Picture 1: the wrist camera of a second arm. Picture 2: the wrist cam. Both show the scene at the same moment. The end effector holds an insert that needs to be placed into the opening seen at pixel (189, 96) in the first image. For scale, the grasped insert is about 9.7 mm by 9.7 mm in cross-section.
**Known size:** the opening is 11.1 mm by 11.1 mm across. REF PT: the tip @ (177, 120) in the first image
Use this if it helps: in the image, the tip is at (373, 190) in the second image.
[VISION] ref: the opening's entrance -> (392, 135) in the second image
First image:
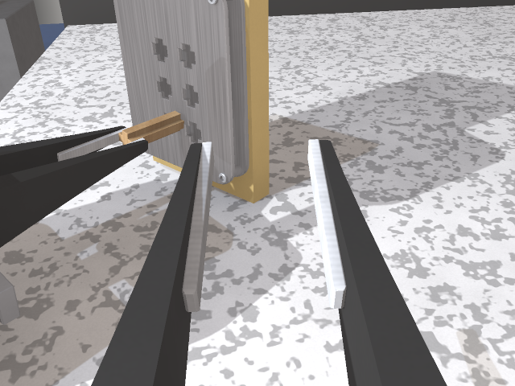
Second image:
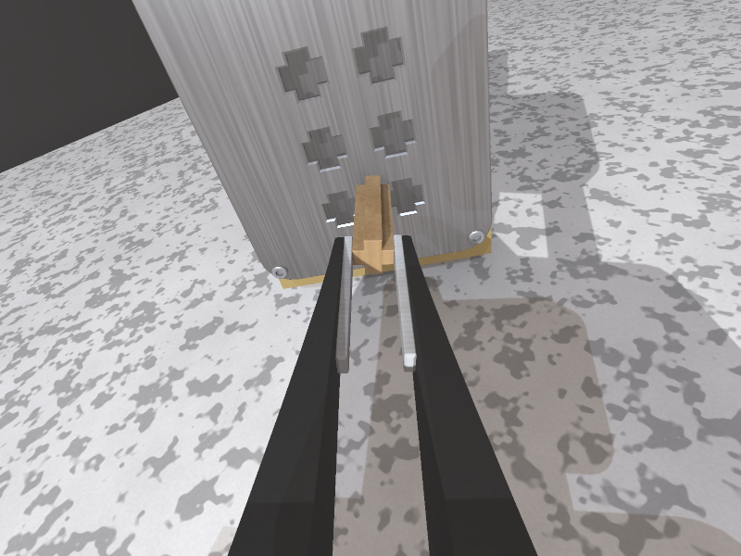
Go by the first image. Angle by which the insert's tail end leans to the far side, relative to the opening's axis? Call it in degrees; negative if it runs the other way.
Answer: 1

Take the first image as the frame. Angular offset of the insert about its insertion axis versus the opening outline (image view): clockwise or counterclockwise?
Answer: clockwise

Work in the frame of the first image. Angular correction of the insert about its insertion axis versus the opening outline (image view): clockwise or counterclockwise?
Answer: counterclockwise

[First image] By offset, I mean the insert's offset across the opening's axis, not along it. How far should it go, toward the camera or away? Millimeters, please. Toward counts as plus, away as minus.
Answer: +13.9 mm

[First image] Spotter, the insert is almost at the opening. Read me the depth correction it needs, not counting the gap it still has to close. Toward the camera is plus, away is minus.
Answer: +13.9 mm

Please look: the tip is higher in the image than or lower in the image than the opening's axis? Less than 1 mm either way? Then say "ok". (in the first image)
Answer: Lower
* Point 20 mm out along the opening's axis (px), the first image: (158, 108)
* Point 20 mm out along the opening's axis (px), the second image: (397, 167)
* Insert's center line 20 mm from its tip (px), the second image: (373, 228)
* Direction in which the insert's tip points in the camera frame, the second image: [0.00, -0.64, 0.77]
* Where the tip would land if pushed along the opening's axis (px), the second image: (373, 187)
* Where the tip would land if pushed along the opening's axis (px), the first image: (180, 119)

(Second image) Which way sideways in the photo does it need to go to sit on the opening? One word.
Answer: right
